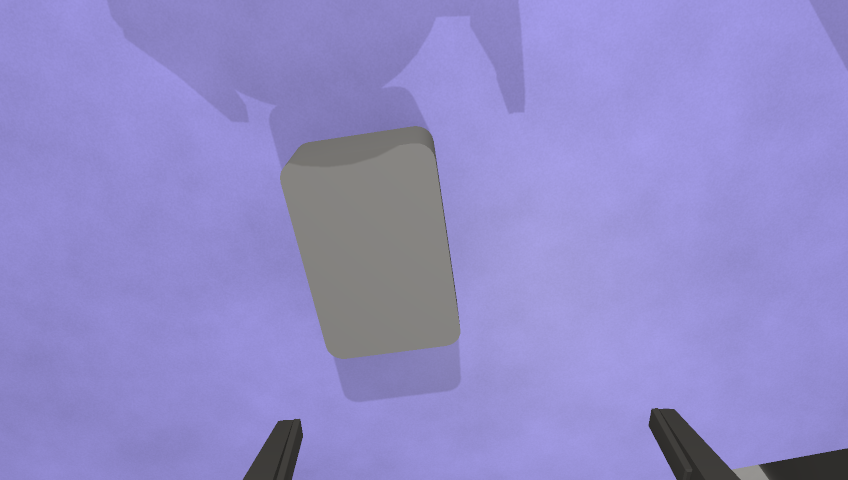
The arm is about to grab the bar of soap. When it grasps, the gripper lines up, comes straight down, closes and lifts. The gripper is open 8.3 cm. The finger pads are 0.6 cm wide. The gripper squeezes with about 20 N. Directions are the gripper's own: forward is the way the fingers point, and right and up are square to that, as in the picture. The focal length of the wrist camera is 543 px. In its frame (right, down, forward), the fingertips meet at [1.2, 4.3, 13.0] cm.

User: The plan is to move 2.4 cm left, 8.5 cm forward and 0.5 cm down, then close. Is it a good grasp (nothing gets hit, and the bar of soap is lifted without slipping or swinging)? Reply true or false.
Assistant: true
